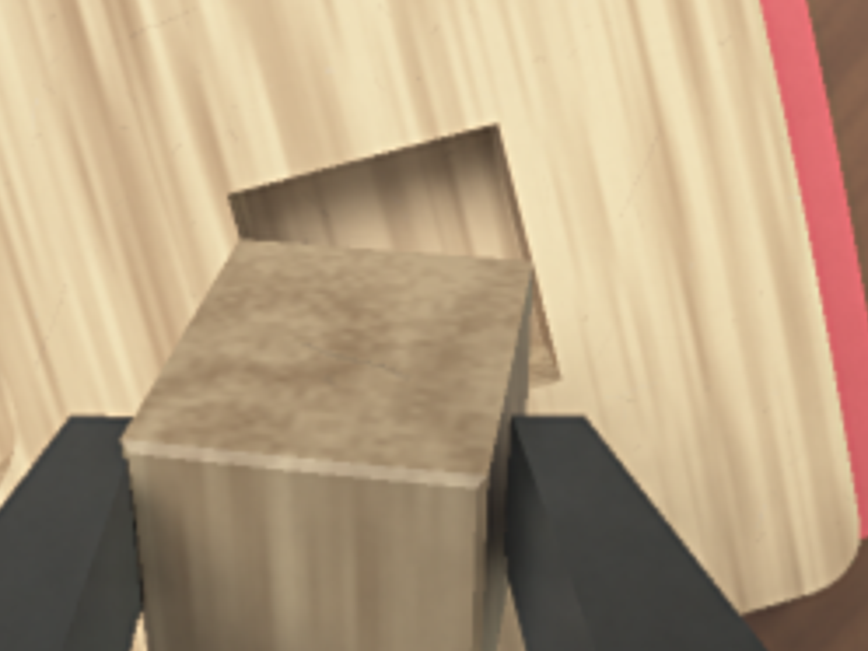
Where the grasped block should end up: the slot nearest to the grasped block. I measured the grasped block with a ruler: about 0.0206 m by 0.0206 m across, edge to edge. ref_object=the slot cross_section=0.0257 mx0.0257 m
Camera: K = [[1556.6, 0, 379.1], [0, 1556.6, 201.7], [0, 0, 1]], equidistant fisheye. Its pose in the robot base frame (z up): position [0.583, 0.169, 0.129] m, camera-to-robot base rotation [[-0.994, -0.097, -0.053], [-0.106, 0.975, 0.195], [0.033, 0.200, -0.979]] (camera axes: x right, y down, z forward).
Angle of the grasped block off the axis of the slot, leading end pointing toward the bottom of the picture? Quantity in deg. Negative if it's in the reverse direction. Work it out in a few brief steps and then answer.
Leading end at (386, 374)
20 mm back along its center line: (328, 539)
If it were straight, that would be at (398, 476)
The difference has a component of 68.7 px toward the bottom of the picture
At about 15.13 px/mm, that's 68.7 / 15.13 = 4.5 mm
Its rear end leans asin(4.5 / 20) = 13° that way, so its leading end points toward the top of the picture
Answer: -13
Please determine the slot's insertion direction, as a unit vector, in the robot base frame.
[0.00, 0.00, -1.00]
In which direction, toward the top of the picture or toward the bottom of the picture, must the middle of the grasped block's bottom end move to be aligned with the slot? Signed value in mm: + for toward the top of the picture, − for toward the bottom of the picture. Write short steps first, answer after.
Leading end at (386, 374), slot at (397, 289)
Gap along the axis ≈ 32.9 mm
Pushed straight in, it lands at (373, 265)
Its miss has a component of 24.5 px toward the top of the picture
Scale that way ≈ 10.45 px/mm
Offset = 24.5 / 10.45 = 2.3 mm
Answer: -2.3
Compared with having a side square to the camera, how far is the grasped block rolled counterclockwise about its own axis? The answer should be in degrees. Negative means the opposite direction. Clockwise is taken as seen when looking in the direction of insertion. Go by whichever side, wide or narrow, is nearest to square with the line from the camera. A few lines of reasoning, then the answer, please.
Across its leading end, its midline runs from (255, 363) to (521, 385)
Square to the camera, that would run from (258, 330) to (514, 418)
So it's rolled about 17° counterclockwise
Answer: 17
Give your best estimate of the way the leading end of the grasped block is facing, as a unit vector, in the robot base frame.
[-0.19, -0.25, -0.95]
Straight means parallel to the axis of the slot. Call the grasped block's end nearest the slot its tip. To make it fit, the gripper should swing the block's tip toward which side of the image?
Left
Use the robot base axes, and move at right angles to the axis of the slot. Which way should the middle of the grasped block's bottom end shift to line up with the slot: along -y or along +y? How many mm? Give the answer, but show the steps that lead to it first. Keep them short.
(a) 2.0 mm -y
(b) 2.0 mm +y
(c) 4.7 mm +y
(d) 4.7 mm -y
Move right ≈ 2.3 mm, along [-0.99, -0.11, 0.00]
Move toward the bottom of the picture ≈ 2.3 mm, along [-0.11, 0.99, 0.00]
y: 2.3 × -0.11 + 2.3 × 0.99 = 2.0 mm
Answer: b
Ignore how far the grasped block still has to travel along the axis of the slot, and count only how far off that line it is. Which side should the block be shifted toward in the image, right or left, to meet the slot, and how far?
Right, 2.3 mm
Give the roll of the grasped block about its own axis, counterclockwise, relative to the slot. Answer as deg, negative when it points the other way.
-15
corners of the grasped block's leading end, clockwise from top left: (248, 243), (525, 263), (516, 497), (261, 472)
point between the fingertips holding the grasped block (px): (327, 488)
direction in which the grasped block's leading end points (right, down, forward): [0.18, -0.41, 0.89]
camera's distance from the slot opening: 14.5 cm
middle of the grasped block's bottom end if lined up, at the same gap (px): (417, 404)
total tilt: 18°
